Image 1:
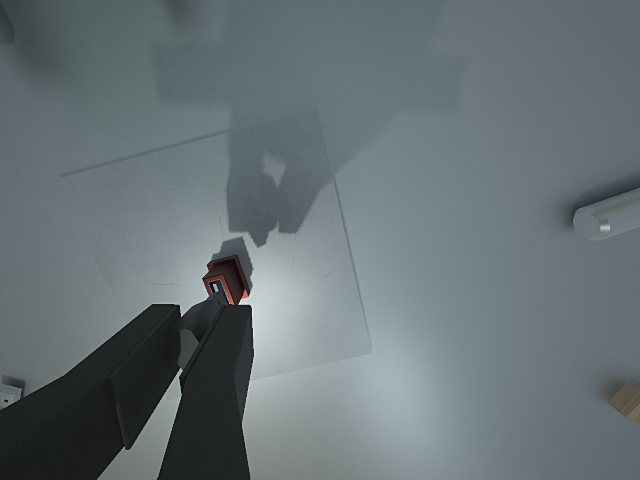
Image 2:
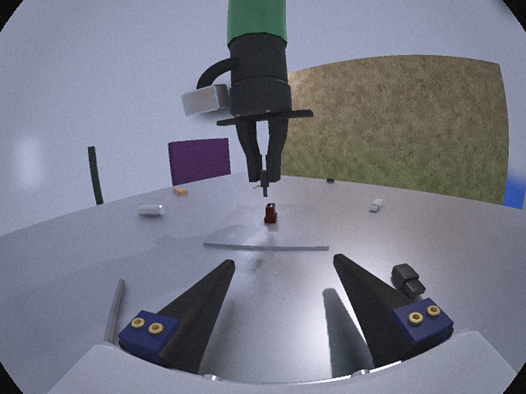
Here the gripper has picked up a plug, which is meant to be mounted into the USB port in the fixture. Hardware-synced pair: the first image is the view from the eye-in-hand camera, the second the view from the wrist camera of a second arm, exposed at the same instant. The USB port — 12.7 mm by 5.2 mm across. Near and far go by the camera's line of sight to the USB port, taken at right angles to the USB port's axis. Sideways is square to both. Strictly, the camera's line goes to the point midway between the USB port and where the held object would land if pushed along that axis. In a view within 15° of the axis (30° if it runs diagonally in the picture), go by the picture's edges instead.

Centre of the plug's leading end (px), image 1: (222, 305)
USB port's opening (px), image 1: (219, 294)
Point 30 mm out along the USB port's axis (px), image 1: (190, 336)
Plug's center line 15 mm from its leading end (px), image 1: (207, 325)
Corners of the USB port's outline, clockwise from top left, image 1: (208, 282), (220, 279), (229, 305), (218, 307)
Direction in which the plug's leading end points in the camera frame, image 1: [0.00, -0.23, 0.97]
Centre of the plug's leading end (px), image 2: (265, 195)
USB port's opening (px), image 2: (270, 205)
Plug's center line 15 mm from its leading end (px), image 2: (264, 183)
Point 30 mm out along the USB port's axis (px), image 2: (269, 180)
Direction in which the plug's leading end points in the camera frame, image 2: [0.05, 0.95, 0.32]
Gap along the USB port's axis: 12 mm
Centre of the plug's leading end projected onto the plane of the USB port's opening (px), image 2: (265, 205)
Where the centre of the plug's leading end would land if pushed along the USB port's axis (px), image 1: (231, 290)
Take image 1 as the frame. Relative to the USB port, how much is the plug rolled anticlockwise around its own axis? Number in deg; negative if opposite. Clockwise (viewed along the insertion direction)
10.6
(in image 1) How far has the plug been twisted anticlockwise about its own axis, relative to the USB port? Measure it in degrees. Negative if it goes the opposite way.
10.6
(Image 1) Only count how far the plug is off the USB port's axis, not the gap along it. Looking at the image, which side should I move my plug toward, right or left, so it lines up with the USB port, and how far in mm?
Left, 4 mm
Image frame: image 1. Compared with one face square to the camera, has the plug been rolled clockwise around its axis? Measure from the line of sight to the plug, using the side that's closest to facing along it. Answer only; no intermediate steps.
Yes
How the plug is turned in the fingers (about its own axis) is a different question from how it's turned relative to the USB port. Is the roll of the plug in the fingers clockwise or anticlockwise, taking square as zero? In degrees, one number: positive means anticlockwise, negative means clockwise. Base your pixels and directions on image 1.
26.0
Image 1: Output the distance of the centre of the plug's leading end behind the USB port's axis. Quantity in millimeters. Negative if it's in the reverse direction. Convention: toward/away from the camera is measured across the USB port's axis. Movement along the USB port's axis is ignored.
-4
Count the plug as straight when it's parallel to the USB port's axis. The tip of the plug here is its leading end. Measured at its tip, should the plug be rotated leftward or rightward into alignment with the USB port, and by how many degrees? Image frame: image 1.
Leftward, 3.1°
